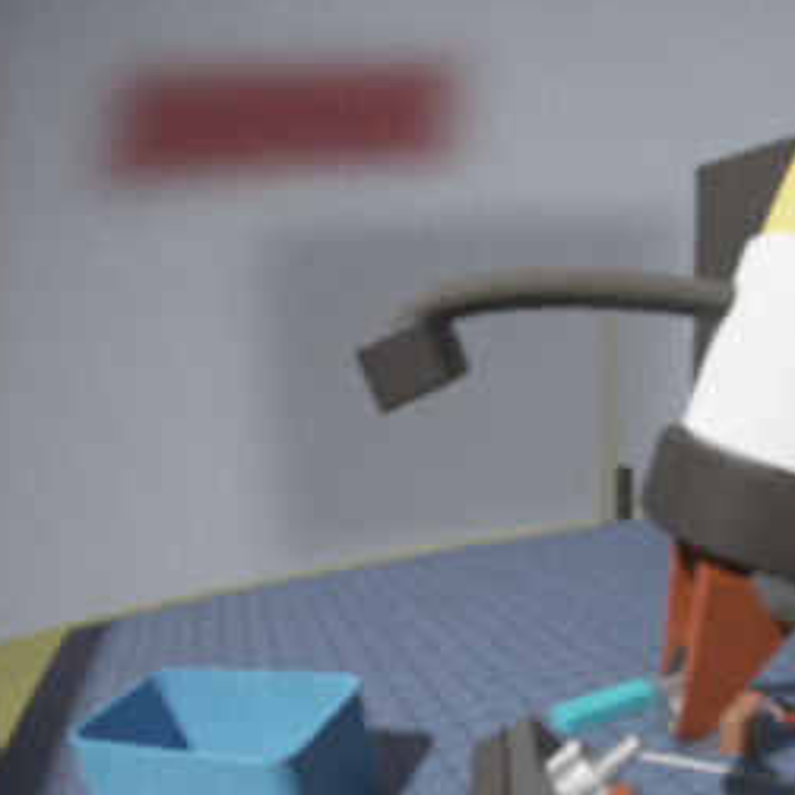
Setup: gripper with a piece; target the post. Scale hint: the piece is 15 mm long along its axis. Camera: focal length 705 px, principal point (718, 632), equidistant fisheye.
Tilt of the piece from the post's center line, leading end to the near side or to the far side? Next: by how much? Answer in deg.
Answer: Near side, 21 degrees
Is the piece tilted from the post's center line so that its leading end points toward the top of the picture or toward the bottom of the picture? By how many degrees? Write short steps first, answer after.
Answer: Leading end at (669, 721)
10 mm back along its center line: (691, 711)
If it were straight, that would be at (688, 705)
The difference has a component of 7.2 px toward the bottom of the picture
At about 2.47 px/mm, that's 7.2 / 2.47 = 2.9 mm
Its rear end leans asin(2.9 / 10) = 17° that way, so its leading end points toward the top of the picture
So: Up, 17 degrees
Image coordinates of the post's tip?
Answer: (639, 741)
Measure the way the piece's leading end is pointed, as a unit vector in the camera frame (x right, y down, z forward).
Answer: [-0.88, 0.33, -0.34]
